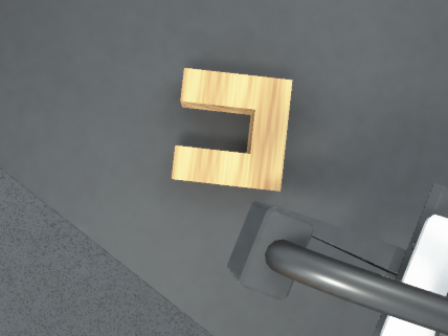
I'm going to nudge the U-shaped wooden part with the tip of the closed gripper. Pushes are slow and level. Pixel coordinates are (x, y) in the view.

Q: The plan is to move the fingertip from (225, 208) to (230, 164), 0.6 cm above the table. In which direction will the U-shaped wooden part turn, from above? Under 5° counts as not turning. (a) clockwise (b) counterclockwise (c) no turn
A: c
